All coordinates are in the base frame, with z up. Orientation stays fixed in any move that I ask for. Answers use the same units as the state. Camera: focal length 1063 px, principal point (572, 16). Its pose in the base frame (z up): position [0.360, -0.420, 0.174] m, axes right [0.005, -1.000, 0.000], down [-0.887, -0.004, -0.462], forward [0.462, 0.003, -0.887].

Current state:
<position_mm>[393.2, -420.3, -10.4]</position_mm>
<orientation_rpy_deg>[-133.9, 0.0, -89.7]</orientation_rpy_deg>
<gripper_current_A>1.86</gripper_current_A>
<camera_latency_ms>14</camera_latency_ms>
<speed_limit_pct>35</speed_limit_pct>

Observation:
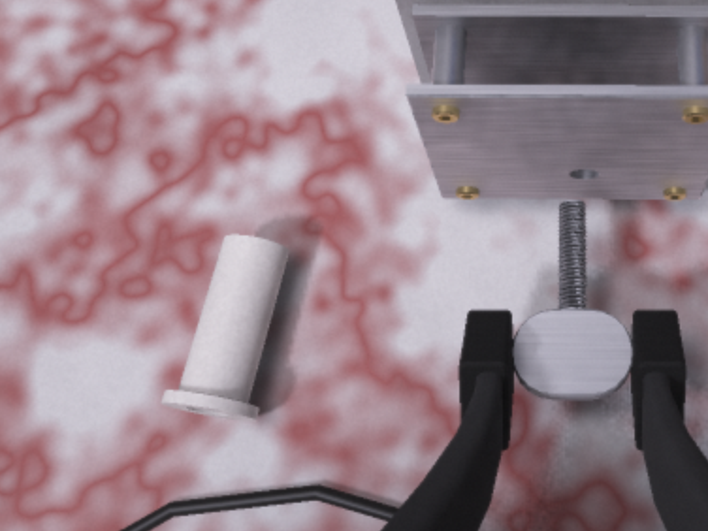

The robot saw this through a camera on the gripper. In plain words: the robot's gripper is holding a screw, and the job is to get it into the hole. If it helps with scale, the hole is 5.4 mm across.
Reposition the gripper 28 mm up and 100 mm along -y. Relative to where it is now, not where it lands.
[0.0, -100.0, 28.0]
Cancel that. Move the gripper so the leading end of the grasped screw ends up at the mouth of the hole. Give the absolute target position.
[398.1, -422.4, -8.8]
